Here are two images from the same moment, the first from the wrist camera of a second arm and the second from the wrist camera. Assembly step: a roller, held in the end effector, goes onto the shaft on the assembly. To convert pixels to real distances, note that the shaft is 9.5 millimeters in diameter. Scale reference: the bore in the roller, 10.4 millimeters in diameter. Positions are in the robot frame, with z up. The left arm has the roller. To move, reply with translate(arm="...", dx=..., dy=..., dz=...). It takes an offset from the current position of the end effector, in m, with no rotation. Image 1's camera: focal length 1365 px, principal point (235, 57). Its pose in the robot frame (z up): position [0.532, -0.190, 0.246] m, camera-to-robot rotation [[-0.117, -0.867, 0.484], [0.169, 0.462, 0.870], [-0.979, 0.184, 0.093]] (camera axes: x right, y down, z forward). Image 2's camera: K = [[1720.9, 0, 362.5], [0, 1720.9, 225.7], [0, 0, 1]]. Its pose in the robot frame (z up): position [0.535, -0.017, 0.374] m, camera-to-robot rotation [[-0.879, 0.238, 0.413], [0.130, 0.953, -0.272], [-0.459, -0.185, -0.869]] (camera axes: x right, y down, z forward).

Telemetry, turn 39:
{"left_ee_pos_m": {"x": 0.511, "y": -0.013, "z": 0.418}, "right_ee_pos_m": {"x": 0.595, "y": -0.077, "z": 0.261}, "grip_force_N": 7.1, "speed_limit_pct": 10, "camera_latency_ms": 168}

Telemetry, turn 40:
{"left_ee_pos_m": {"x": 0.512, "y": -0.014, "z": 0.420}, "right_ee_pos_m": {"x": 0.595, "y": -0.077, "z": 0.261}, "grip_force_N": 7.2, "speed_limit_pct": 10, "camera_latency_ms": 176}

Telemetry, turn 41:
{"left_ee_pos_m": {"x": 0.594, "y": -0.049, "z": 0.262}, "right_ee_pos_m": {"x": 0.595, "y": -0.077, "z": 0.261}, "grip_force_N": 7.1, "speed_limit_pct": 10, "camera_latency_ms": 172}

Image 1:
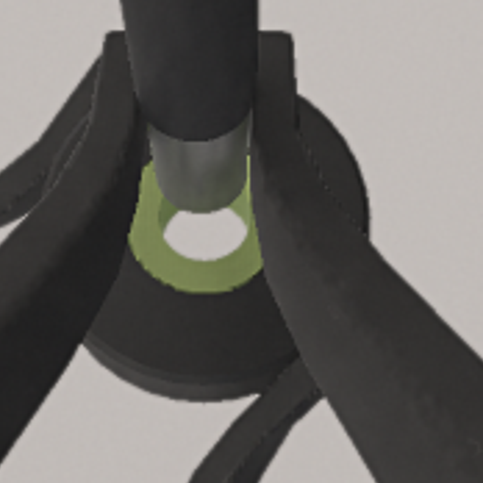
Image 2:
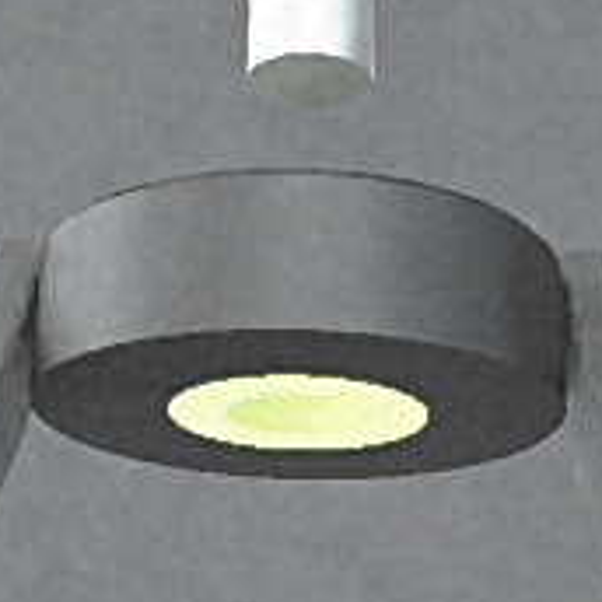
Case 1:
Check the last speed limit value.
10%
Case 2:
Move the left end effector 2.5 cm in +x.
translate(arm="left", dx=0.025, dy=0.000, dz=0.000)
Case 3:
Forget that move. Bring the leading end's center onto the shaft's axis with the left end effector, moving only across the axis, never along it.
translate(arm="left", dx=0.000, dy=0.000, dz=0.000)
